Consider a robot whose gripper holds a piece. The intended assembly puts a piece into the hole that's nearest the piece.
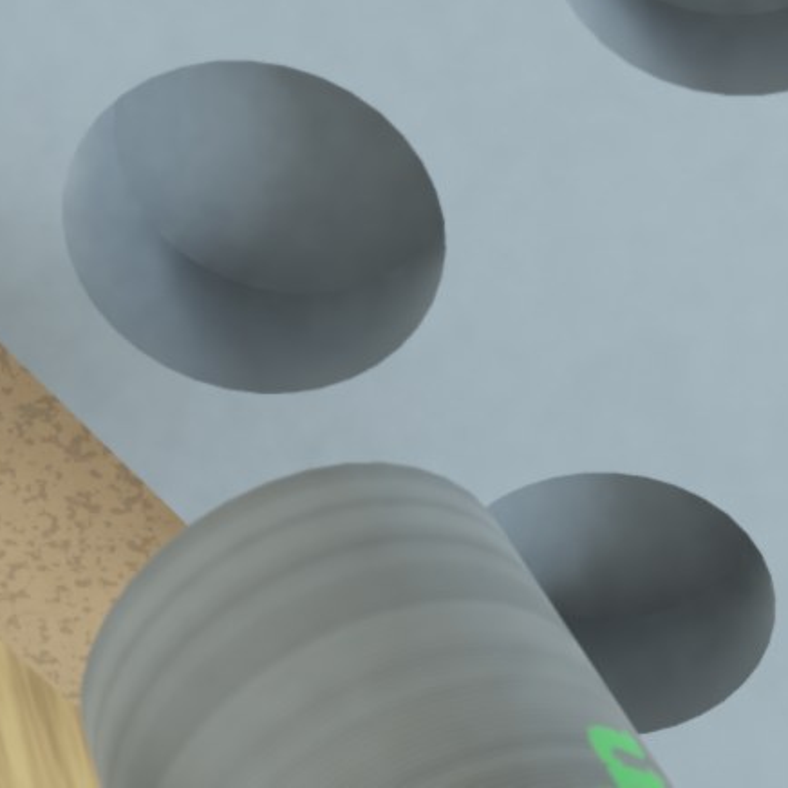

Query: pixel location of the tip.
(305, 643)

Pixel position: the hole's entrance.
(254, 235)

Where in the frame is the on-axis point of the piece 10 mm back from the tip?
(366, 768)

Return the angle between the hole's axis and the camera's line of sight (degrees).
32

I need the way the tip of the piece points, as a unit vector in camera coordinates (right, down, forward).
[-0.44, -0.44, 0.78]

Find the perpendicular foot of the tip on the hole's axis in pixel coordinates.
(161, 478)

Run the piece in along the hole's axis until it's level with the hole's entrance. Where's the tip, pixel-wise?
(366, 379)

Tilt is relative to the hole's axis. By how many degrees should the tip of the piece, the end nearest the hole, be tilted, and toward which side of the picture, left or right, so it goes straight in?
27° to the right

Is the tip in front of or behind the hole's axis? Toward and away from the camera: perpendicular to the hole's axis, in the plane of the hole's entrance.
Behind

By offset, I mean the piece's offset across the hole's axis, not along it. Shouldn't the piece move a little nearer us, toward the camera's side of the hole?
Yes
